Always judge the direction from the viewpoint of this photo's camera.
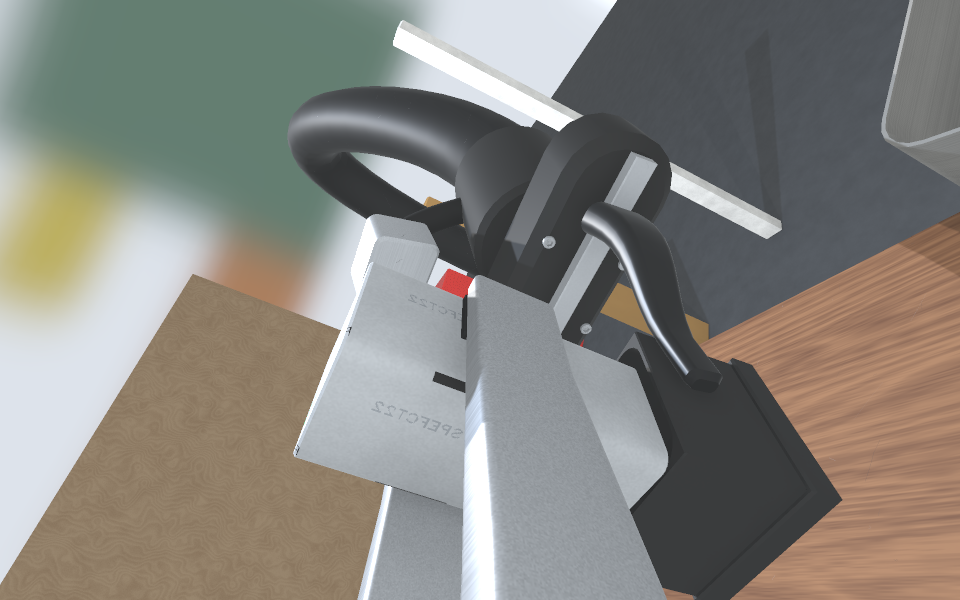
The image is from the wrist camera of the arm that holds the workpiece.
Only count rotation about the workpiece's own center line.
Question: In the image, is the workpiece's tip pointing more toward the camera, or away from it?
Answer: Away
